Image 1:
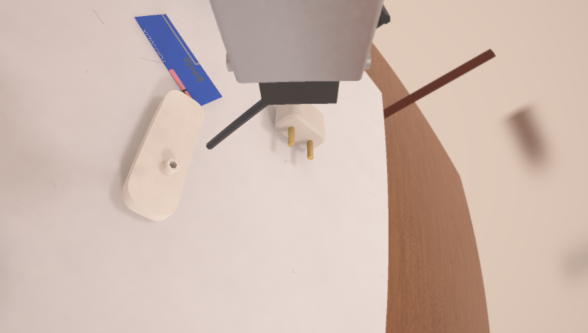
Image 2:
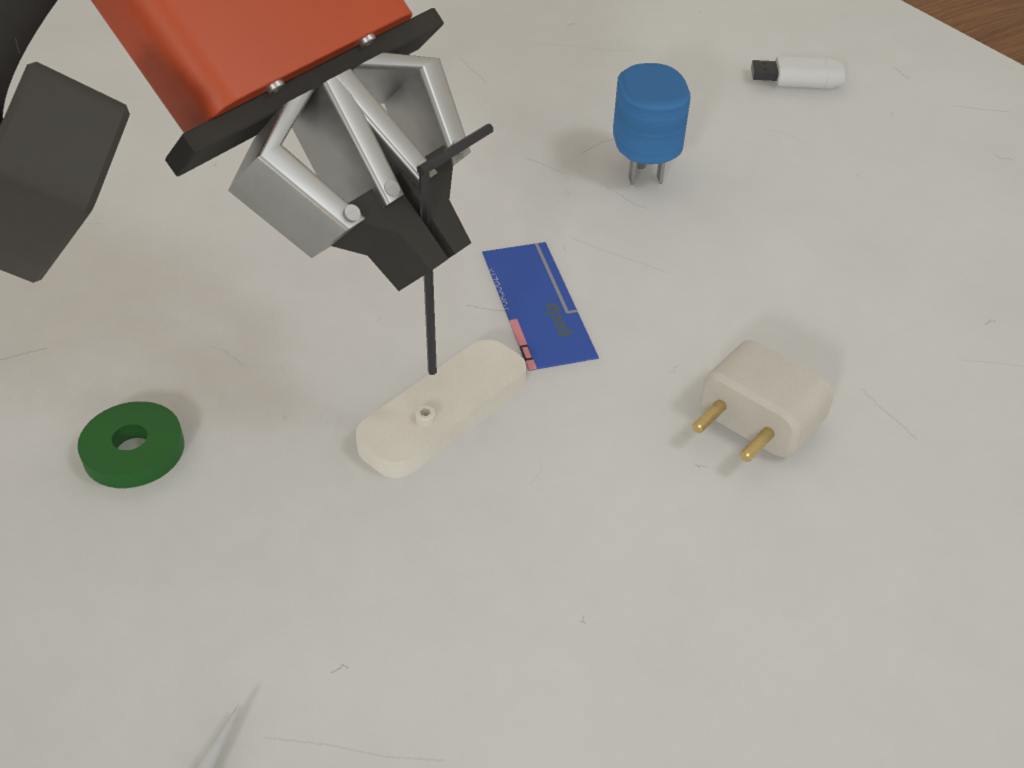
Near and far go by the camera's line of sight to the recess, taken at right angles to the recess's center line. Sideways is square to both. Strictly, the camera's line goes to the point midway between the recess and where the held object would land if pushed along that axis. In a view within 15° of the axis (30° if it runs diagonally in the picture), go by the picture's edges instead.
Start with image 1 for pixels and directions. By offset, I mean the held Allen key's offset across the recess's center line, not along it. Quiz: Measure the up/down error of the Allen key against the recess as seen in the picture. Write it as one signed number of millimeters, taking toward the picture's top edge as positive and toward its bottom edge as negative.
-4.1 mm

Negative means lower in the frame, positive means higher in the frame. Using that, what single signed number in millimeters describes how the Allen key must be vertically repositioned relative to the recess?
+4.1 mm

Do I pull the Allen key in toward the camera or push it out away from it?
Pull it in toward the camera, 1.8 mm.

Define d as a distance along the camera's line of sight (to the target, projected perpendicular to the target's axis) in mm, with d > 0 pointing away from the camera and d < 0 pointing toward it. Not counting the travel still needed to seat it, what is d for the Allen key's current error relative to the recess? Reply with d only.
1.8
